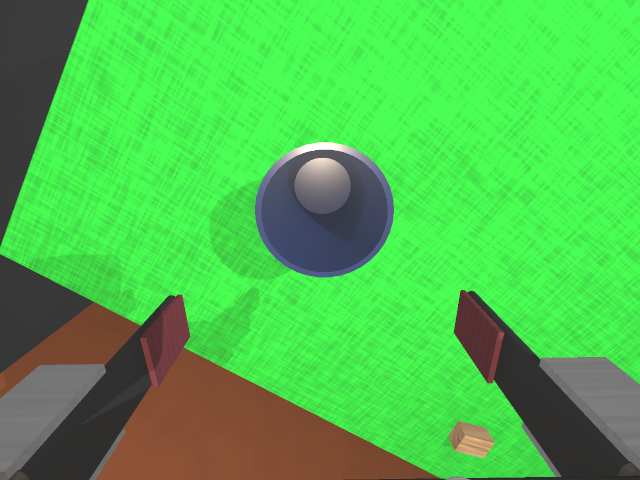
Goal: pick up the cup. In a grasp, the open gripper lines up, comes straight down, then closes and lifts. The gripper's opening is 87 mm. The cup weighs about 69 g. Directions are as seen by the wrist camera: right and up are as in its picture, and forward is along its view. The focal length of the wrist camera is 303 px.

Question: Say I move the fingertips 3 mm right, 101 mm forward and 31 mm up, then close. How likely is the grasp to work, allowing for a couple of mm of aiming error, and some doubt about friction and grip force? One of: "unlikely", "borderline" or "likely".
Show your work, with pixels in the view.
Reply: Open fingertips: (258, 229) and (391, 227)
Their height above the table: 72 mm
Way in: clear.
The fingers overlap it by 24 mm from their tips.
Width at the pads: 74 mm
Once gripped, the pads press on it about 10° from head-on.
Weight: about 69 g
Center of mass: (323, 196), 16 mm horizontally from the middle of where it's gripped
The pads can hold that.
Answer: likely

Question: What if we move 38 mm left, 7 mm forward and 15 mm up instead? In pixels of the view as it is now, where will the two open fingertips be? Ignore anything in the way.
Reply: (85, 268) and (337, 264)

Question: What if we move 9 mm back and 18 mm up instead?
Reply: (173, 260) and (470, 256)

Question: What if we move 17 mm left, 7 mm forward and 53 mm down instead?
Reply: (146, 463) and (397, 460)
